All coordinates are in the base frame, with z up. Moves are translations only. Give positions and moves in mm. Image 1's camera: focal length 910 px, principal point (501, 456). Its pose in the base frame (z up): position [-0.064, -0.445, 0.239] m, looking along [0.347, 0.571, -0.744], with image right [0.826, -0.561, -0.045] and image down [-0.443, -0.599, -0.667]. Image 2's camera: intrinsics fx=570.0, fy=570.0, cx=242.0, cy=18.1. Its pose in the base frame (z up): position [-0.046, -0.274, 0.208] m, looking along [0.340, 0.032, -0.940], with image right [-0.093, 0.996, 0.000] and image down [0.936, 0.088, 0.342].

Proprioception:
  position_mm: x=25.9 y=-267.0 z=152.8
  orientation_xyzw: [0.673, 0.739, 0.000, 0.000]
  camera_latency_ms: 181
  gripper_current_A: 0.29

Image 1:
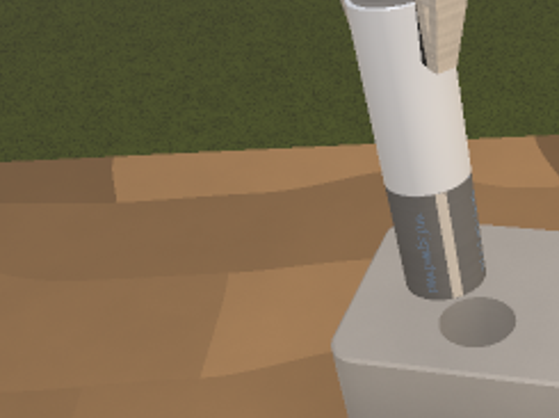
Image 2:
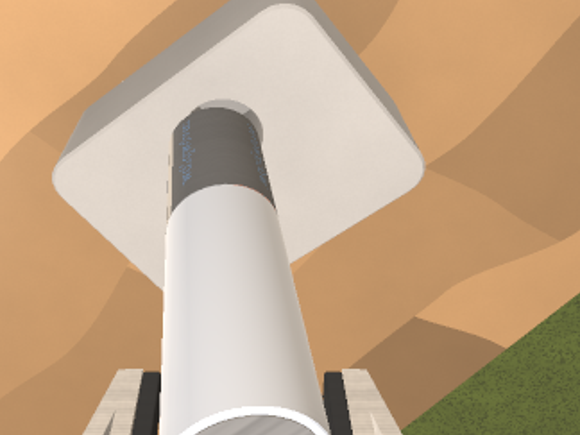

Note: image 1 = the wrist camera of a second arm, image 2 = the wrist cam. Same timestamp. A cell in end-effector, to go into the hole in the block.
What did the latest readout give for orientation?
[0.673, 0.739, 0.000, 0.000]
